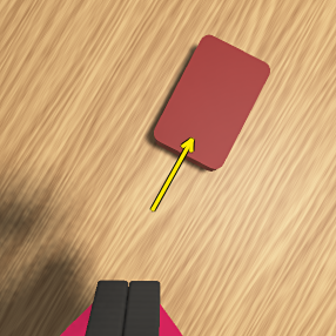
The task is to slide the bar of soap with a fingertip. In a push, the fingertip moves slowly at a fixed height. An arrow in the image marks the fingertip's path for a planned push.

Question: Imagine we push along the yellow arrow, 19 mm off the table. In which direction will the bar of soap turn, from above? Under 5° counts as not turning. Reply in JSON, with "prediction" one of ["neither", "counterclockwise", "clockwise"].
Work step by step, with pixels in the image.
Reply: The push goes from [152, 209] to [191, 140].
In the image, it goes mostly up.
The center of mass is at [210, 105].
The push's line passes through the center of mass.
Pushing up, through the center of mass, slides it with almost no turn.
Answer: {"prediction": "neither"}
